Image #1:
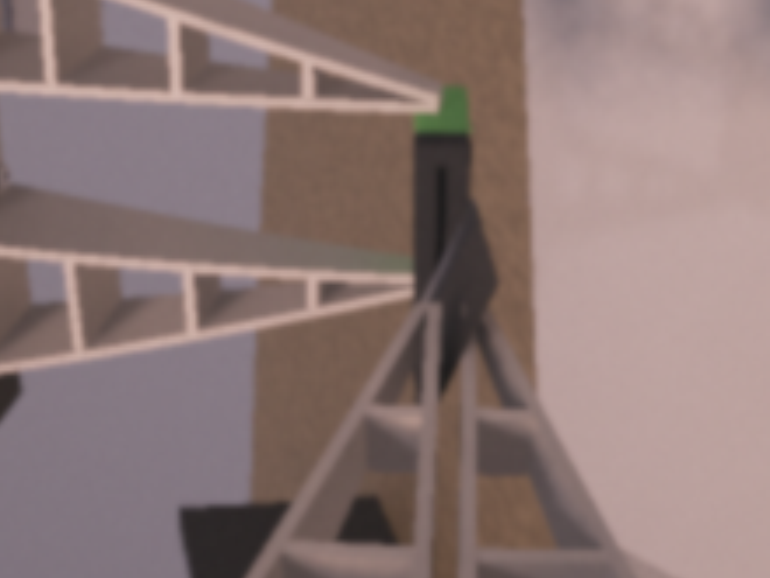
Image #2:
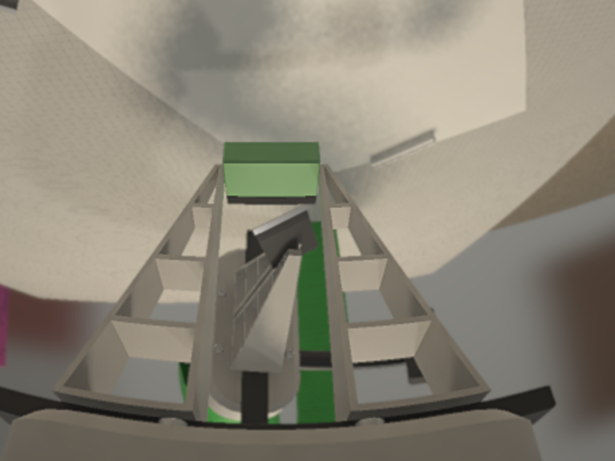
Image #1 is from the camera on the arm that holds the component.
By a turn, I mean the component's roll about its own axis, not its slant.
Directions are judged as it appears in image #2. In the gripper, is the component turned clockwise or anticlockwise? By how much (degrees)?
23° anticlockwise

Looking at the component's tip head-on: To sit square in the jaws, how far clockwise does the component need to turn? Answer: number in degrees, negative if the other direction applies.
23
